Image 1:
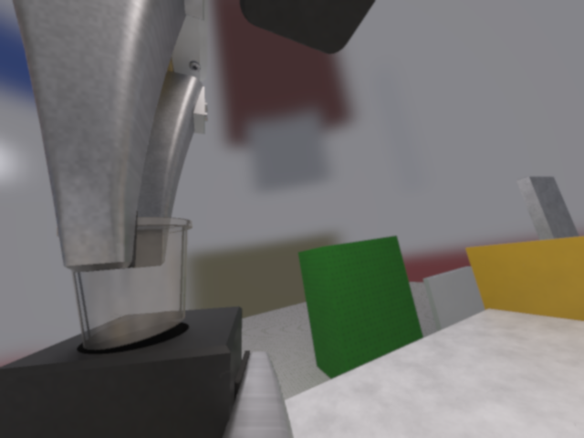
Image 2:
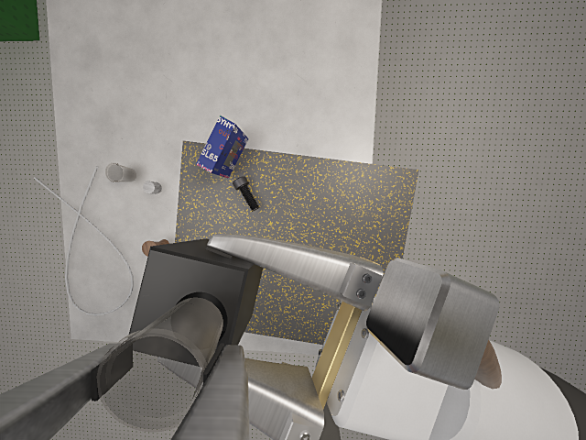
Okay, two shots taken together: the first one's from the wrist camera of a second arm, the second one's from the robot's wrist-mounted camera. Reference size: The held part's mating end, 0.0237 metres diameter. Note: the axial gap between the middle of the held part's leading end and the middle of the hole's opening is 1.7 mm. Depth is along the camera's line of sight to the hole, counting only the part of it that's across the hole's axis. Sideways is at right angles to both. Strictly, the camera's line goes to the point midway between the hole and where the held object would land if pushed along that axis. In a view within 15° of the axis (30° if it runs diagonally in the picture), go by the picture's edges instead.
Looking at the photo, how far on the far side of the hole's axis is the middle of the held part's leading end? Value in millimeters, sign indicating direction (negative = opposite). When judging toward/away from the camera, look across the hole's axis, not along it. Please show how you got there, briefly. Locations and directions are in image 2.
Image 2: leading end at [196, 323], hole at [199, 320]
Image 1: leading end at [140, 327], hole at [140, 334]
Let g be the gap along the axis, d the offset away from image 2's camera, and s the offset downward in image 2
s ≈ -0.2 mm
In image 2 it looks 1.4 mm out along the axis: 0.54 g + 0.84 d = 1.4
In image 1 it looks 1.8 mm out along the axis: 0.97 g + 0.2 d - 0.13 s = 1.8
Solving: g = 1.7 mm, d = 0.6 mm
=> +0.6

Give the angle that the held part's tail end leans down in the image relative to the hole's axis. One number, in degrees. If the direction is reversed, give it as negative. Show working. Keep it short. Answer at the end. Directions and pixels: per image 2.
Leading end at [196, 323]
30 mm back along its center line: [153, 381]
If it were straight, that would be at [148, 369]
The difference has a component of 12.2 px down in the image
At about 3.31 px/mm, that's 12.2 / 3.31 = 3.7 mm
Its tail end leans asin(3.7 / 30) = 7° that way, so its leading end points up in the image
=> +7
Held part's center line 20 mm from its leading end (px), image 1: [136, 260]
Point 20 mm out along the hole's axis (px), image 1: [147, 264]
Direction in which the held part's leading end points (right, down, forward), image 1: [0.13, 0.99, -0.10]
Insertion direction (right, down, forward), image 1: [0.04, 0.98, -0.20]
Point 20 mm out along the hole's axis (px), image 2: [173, 346]
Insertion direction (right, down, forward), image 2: [0.01, 0.03, 1.00]
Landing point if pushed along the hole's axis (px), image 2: [198, 321]
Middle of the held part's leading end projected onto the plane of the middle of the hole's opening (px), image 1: [139, 334]
